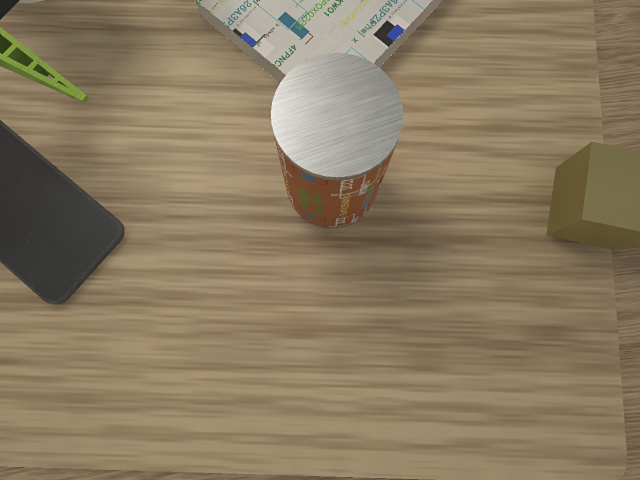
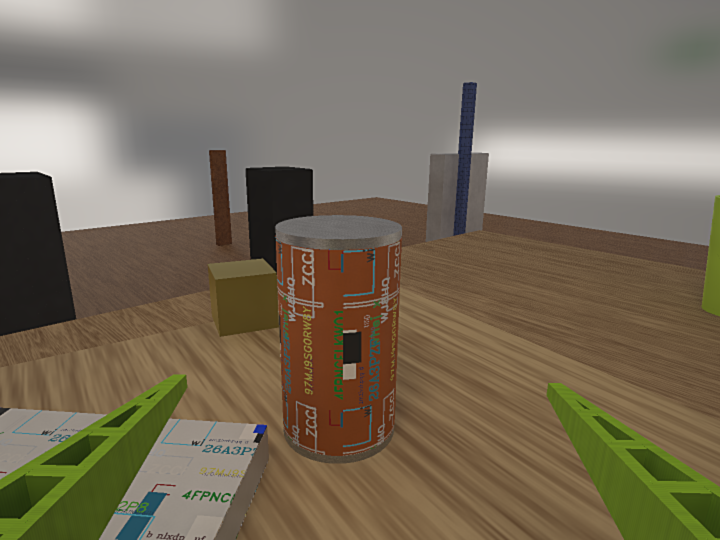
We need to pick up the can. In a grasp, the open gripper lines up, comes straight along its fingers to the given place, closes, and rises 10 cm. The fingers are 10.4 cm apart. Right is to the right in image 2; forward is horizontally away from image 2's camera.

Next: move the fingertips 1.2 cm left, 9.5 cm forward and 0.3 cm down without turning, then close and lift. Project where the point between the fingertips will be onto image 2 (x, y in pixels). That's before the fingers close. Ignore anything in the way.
(338, 288)

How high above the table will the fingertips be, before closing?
9.6 cm

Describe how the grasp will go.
It slips out as the fingers close.

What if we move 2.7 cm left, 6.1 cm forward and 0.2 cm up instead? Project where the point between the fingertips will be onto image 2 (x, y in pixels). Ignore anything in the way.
(299, 304)

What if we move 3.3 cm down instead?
(363, 480)

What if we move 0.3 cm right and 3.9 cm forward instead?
(371, 329)
